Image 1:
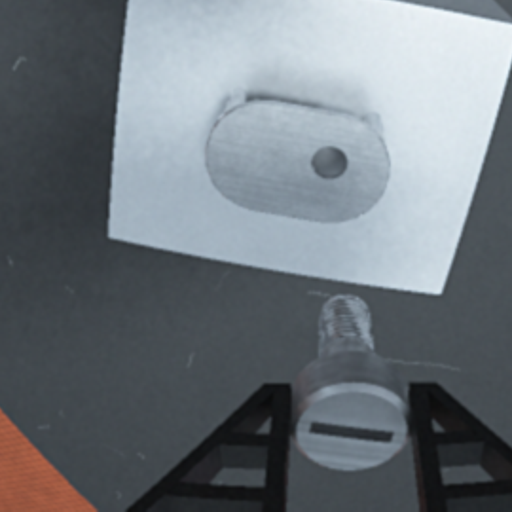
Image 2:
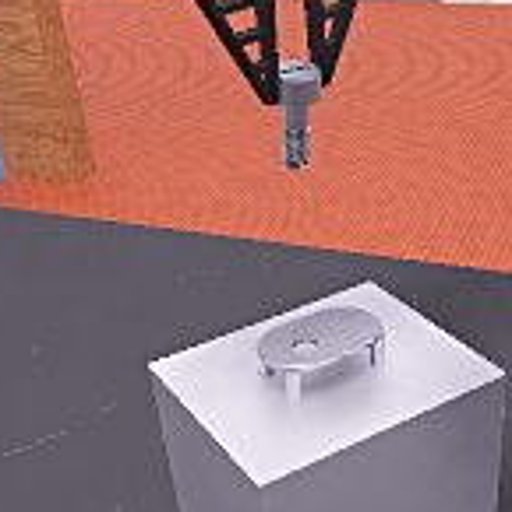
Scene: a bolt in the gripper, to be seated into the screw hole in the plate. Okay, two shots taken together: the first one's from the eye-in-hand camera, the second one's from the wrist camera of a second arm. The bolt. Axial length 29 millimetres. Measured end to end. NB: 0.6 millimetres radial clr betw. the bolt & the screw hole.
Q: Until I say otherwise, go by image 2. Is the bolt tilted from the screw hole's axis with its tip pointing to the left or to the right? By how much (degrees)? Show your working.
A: Tip at (296, 164)
20 mm back along its center line: (294, 99)
If it were straight, that would be at (290, 97)
The difference has a component of 3.8 px to the right
At about 3.51 px/mm, that's 3.8 / 3.51 = 1.1 mm
Its tail end leans asin(1.1 / 20) = 3° that way, so its tip points to the left
Answer: Left, 3 degrees

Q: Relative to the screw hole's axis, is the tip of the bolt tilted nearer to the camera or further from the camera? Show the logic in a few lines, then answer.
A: If it were straight, the bolt would be seen about 68° from end-on
It's seen about 63° from end-on
Its tail end leans 68 - 63 = 5° nearer to the camera, so its tip points further from the camera
Answer: Further

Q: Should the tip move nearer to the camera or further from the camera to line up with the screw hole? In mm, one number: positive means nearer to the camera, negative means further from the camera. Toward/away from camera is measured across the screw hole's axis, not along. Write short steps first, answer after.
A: Image 2: tip at (296, 164), screw hole at (305, 345)
Image 1: tip at (344, 314), screw hole at (329, 162)
Let g be the gap along the axis, d the offset away from image 2's camera, and s the offset to the right in image 2
s ≈ 2.1 mm
In image 2 it looks 54.3 mm out along the axis: 0.84 g + 0.54 d = 54.3
In image 1 it looks 2.4 mm across the axis (right is positive): -0.64 d - 0.77 s = 2.4
Solving: g = 68.7 mm, d = -6.3 mm
Answer: -6.3

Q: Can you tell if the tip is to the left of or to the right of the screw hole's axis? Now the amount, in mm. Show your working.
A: Tip at (296, 164), screw hole at (305, 345)
Gap along the axis ≈ 68.8 mm
Pushed straight in, it lands at (312, 354)
Its miss has a component of 6.1 px to the right
Scale that way ≈ 2.88 px/mm
Offset = 6.1 / 2.88 = 2.1 mm
Answer: Right, 2.1 mm

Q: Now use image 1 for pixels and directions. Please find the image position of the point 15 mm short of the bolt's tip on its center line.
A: (347, 370)

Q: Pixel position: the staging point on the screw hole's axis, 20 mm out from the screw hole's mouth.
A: (329, 201)

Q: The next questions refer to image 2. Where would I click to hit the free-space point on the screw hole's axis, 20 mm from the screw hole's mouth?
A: (300, 295)

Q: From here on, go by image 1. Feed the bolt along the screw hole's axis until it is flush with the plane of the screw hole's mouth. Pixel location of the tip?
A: (339, 140)
